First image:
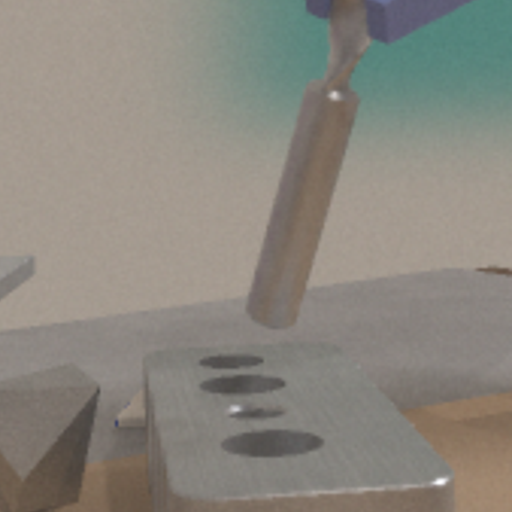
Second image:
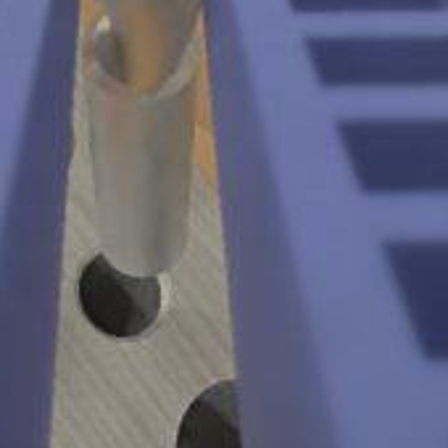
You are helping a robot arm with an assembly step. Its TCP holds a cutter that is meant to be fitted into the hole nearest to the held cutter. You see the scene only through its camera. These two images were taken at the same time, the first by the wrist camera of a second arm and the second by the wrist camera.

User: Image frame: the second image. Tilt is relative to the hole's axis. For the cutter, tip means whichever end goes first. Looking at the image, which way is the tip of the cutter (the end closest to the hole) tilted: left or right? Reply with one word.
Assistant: right

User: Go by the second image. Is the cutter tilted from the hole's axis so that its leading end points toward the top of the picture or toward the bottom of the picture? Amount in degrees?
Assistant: 0°

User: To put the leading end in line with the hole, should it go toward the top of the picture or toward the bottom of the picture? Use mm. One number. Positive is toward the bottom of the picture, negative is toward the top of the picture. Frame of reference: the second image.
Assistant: +0.3
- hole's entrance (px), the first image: (256, 411)
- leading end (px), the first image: (269, 320)
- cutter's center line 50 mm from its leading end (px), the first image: (335, 83)
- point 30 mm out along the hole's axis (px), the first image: (251, 266)
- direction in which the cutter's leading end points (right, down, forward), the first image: [-0.27, 0.90, 0.35]
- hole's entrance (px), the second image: (122, 290)
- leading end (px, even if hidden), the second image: (143, 235)
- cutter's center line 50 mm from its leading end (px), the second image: (140, 38)
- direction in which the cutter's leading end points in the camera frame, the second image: [0.00, 0.57, 0.82]
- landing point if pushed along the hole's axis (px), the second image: (92, 284)
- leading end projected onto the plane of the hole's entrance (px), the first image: (271, 413)

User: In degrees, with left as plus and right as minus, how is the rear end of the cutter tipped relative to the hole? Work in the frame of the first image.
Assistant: -16°

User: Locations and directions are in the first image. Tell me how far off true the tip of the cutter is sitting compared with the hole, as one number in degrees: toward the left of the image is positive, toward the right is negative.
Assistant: 16°
